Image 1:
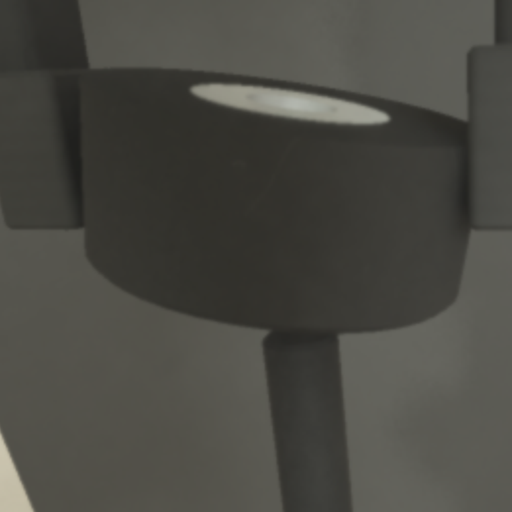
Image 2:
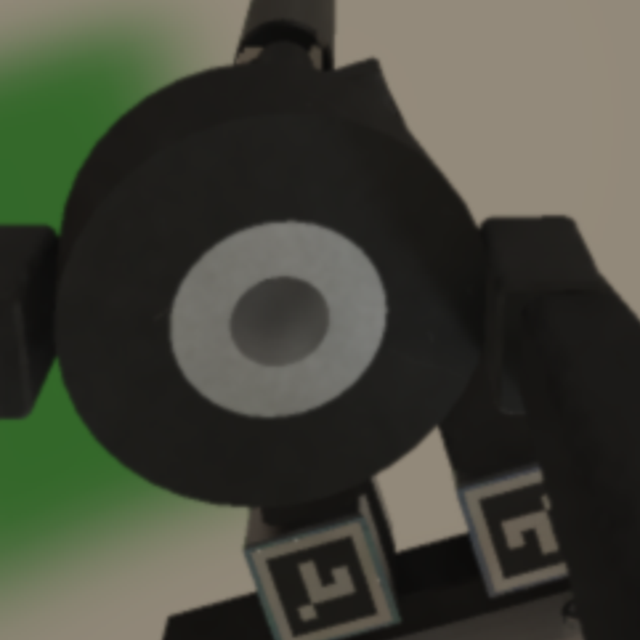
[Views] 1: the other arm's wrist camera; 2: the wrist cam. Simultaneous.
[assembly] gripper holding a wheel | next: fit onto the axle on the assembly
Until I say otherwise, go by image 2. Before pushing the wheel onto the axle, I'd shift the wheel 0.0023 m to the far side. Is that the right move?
No. That move goes the wrong way. Swing the wheel's rear end 11.3° left and 2.8° to the far side, pivoting on its leading end. Move the wheel 0.0023 m to the near side. Then slide it straight on.
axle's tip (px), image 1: [299, 334]
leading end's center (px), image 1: [277, 268]
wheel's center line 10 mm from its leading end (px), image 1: [286, 168]
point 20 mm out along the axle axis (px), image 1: [279, 139]
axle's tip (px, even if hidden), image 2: [266, 191]
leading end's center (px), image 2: [254, 243]
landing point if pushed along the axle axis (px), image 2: [259, 211]
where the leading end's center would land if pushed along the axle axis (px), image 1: [285, 340]
